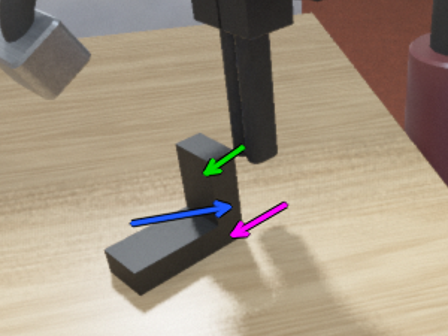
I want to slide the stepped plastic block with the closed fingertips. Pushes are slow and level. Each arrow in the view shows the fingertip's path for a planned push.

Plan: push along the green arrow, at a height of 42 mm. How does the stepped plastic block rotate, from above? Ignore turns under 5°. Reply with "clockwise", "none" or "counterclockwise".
none
